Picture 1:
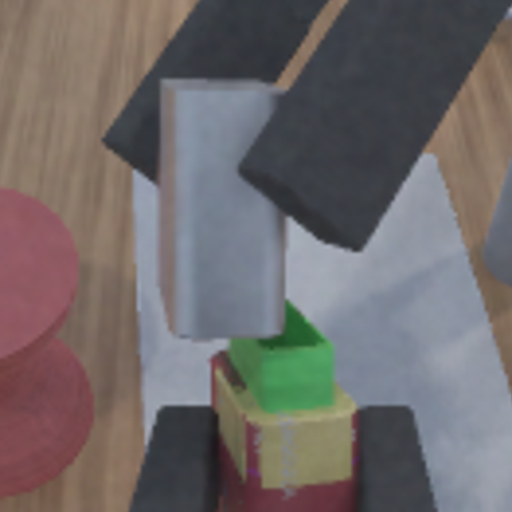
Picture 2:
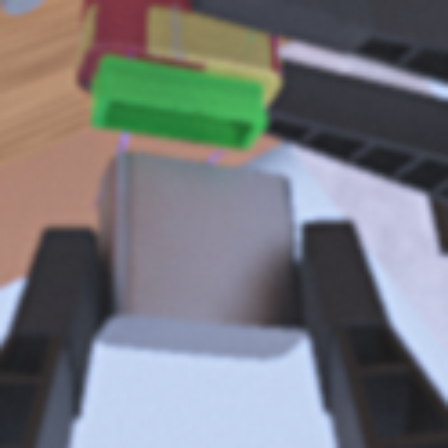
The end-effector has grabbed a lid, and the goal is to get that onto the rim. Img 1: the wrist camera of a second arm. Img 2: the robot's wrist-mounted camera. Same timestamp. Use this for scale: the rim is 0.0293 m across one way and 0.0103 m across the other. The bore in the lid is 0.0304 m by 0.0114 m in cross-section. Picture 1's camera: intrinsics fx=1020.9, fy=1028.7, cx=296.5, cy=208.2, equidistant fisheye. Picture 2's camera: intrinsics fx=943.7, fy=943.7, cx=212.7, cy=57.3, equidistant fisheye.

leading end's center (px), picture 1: (215, 305)
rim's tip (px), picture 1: (276, 323)
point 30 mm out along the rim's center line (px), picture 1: (271, 118)
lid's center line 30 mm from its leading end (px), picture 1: (218, 86)
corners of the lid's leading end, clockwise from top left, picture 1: (156, 277), (250, 276), (288, 338), (170, 341)
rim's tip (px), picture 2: (177, 125)
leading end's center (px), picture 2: (195, 182)
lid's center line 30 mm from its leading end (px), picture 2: (202, 339)
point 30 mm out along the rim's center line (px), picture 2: (176, 288)
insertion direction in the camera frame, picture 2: [-0.01, -0.81, 0.58]
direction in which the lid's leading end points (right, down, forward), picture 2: [-0.05, -0.79, 0.61]
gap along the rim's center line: 5.1 mm
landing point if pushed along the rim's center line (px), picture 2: (195, 158)
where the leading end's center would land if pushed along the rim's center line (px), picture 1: (216, 340)

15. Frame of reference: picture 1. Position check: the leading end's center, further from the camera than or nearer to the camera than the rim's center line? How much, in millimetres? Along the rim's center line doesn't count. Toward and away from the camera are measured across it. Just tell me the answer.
nearer, 7.9 mm

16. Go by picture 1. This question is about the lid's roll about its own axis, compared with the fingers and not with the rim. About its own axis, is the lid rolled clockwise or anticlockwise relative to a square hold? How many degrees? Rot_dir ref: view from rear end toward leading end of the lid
clockwise, 21 degrees

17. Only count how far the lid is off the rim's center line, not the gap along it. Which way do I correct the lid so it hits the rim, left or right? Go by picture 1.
right

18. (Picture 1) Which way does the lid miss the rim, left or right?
left

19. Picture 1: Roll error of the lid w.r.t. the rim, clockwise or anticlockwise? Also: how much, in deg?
clockwise, 3 degrees

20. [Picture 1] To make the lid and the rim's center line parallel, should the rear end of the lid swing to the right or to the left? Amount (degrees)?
left, 3 degrees

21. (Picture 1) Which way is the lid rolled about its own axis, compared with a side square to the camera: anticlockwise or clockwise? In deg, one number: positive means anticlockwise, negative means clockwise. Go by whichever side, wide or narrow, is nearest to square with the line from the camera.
6

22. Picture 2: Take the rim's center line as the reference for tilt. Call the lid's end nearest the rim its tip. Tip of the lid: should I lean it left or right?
Right.

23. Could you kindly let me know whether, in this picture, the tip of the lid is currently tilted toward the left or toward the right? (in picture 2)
The tip is tilted toward the left.

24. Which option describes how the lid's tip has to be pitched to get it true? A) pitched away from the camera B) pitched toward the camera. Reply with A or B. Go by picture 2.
B

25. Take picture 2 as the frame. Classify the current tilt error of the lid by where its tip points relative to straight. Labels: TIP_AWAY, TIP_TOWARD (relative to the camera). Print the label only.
TIP_AWAY

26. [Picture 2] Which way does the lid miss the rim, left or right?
right

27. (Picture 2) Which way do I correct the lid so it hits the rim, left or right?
left
